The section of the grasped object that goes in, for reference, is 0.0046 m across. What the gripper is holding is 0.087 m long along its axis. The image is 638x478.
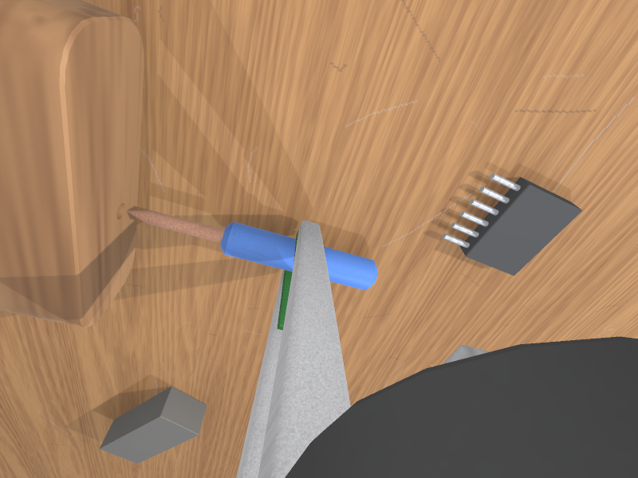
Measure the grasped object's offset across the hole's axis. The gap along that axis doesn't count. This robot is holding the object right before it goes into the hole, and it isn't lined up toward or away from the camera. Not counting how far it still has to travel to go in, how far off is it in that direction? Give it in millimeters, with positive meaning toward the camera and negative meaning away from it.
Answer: -4.9 mm

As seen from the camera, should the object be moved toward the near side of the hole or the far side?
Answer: near

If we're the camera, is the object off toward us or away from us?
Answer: away from us
